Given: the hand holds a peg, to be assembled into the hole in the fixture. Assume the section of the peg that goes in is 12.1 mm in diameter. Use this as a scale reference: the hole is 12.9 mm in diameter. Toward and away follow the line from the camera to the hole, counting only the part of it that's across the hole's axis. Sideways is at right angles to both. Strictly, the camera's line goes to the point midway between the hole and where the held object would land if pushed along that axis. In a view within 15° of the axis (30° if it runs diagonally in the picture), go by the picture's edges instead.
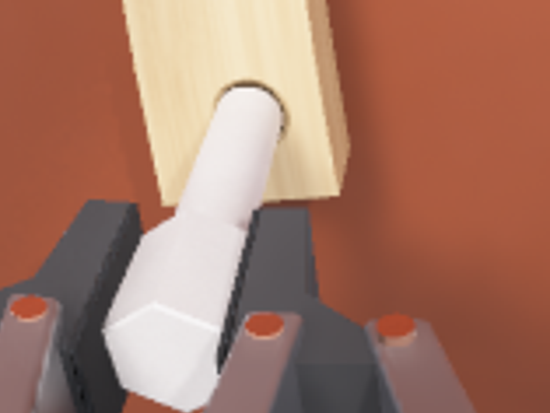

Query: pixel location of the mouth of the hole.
(250, 116)
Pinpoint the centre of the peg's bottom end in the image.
(249, 116)
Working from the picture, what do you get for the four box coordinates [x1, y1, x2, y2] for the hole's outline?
[216, 84, 285, 147]
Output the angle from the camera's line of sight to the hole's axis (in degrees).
23°
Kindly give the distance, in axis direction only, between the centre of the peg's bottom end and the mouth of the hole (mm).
0.7 mm
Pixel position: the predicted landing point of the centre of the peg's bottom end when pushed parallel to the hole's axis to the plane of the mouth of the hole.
(250, 114)
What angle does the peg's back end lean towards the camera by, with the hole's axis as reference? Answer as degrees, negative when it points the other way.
-5
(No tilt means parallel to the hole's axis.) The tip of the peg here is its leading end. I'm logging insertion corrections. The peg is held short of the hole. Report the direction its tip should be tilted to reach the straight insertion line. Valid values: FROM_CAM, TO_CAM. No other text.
FROM_CAM
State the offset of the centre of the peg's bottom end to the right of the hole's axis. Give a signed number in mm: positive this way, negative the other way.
-0.2
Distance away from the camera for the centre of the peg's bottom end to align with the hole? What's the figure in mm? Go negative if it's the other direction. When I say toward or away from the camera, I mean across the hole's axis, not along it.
0.2
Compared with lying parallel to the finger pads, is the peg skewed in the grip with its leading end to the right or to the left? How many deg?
left, 1°
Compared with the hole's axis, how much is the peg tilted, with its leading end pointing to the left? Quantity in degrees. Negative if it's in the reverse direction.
3
